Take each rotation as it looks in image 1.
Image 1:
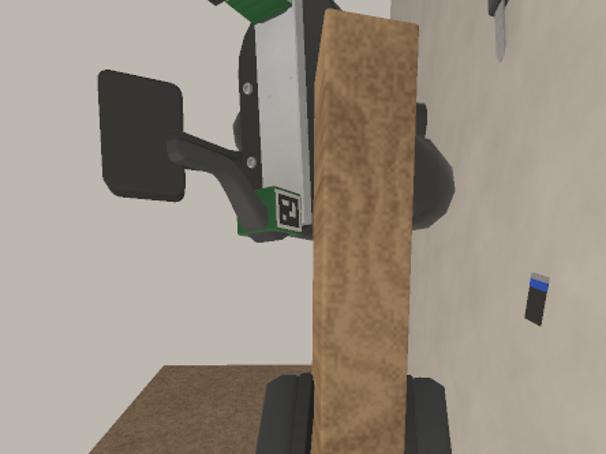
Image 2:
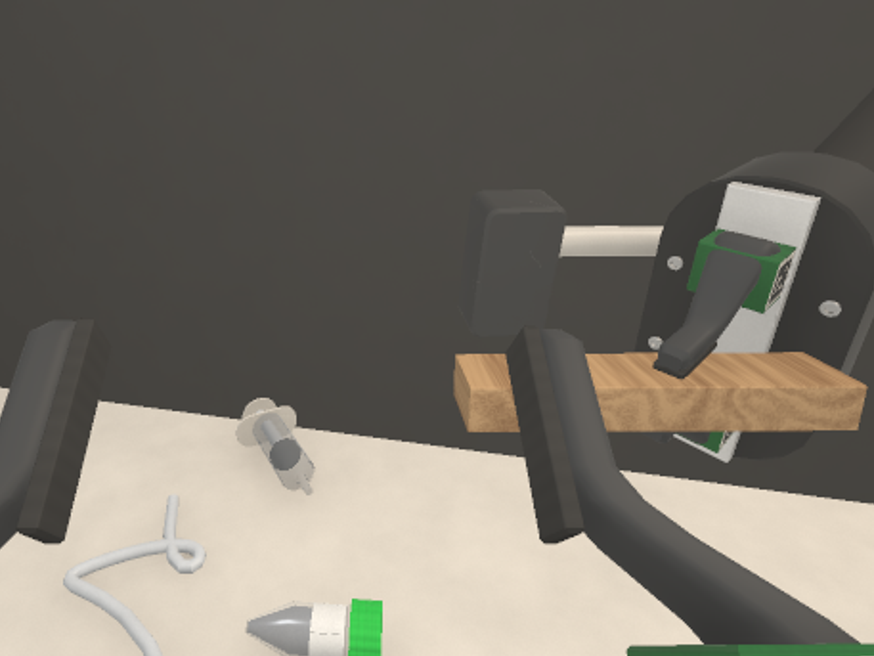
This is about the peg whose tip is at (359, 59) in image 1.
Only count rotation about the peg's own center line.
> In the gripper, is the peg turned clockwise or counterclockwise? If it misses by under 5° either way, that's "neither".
Clockwise

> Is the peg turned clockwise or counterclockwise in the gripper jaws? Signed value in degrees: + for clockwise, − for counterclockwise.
10
